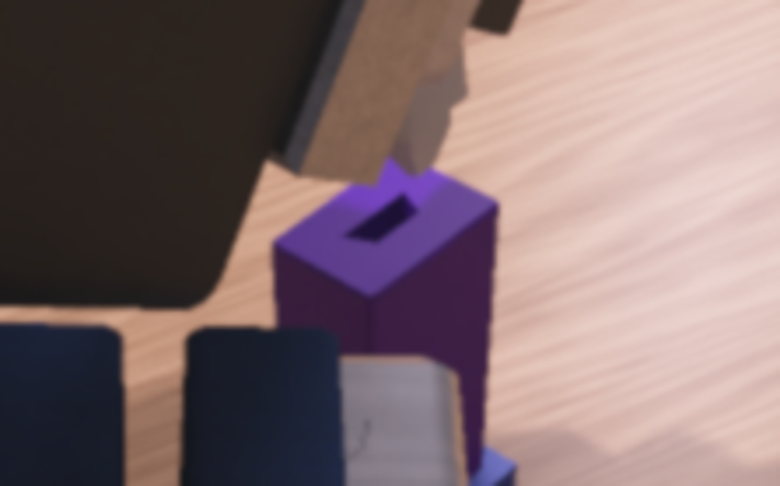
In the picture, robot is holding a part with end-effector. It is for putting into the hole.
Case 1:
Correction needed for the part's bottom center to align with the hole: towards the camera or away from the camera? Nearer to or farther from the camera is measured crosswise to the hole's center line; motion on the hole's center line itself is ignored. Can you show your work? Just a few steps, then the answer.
Bottom at (422, 168), hole at (385, 220)
Gap along the axis ≈ 7.1 mm
Pushed straight in, it lands at (421, 226)
Its miss has a component of 6.0 px towards the camera
Scale that way ≈ 6.18 px/mm
Offset = 6.0 / 6.18 = 1.0 mm
Answer: away
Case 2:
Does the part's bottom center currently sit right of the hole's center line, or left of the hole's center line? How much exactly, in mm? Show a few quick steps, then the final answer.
Bottom at (422, 168), hole at (385, 220)
Gap along the axis ≈ 7.1 mm
Pushed straight in, it lands at (421, 226)
Its miss has a component of 35.8 px right
Scale that way ≈ 9.93 px/mm
Offset = 35.8 / 9.93 = 3.6 mm
Answer: 3.6 mm right
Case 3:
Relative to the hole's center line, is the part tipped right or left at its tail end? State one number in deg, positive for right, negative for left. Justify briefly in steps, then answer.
Bottom at (422, 168)
10 mm back along its center line: (420, 84)
If it were straight, that would be at (424, 80)
The difference has a component of 4.3 px left
At about 10.75 px/mm, that's 4.3 / 10.75 = 0.4 mm
Its tail end leans asin(0.4 / 10) = 2° that way, so its bottom points right
Answer: -2
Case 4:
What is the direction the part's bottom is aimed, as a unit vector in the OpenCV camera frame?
[0.12, 0.62, 0.78]
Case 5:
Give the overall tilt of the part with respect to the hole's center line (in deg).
4
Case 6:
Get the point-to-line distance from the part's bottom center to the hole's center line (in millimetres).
3.7
